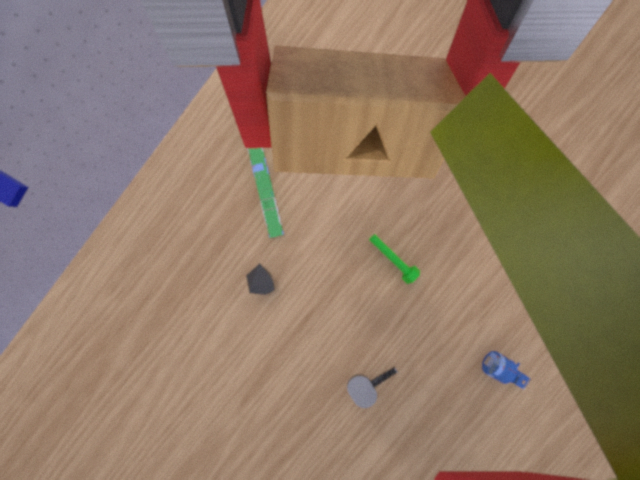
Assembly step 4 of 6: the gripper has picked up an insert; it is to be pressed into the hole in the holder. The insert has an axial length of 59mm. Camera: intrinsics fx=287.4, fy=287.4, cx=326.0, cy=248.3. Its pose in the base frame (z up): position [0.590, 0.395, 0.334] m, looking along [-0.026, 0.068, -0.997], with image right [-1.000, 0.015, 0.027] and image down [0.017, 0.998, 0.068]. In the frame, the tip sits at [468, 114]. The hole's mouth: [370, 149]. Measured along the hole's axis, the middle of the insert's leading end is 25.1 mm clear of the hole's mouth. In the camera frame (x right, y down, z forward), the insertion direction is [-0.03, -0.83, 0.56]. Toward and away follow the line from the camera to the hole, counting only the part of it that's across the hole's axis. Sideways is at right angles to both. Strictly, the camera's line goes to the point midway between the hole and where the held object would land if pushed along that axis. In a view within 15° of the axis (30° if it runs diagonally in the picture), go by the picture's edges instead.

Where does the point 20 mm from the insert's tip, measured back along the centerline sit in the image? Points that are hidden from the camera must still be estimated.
[545, 222]
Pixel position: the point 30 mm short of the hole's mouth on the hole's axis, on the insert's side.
[387, 243]
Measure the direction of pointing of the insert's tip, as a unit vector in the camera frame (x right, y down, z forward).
[-0.12, -0.82, 0.56]
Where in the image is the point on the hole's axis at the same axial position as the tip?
[384, 224]
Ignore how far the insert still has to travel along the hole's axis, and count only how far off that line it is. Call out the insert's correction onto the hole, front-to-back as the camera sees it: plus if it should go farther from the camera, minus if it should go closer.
+18.6 mm
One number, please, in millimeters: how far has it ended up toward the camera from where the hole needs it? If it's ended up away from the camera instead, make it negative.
+18.6 mm
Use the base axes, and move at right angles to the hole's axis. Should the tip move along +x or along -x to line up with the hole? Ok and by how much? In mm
7.7 mm +x
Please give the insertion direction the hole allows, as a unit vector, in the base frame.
[0.00, -0.79, -0.62]
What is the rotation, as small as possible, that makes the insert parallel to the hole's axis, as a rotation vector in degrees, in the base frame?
[0, 3, -4]
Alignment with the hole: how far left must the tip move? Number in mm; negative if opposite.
18.0
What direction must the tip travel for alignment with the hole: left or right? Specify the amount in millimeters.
18.0 mm left
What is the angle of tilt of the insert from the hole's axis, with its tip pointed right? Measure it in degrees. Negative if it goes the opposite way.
-5
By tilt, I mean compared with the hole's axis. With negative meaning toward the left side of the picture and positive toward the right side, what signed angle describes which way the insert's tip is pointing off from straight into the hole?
-5°
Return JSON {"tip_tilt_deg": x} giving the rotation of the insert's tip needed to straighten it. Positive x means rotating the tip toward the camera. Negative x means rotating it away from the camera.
{"tip_tilt_deg": -2}
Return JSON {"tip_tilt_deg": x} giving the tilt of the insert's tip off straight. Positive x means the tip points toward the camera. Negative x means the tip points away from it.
{"tip_tilt_deg": 2}
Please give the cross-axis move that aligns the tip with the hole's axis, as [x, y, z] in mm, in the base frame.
[7.7, 15.2, -19.4]
